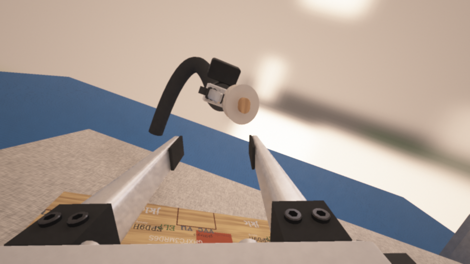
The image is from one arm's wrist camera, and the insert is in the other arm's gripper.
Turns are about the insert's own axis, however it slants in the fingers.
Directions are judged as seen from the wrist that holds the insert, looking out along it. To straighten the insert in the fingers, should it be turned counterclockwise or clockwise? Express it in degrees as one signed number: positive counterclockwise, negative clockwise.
+18
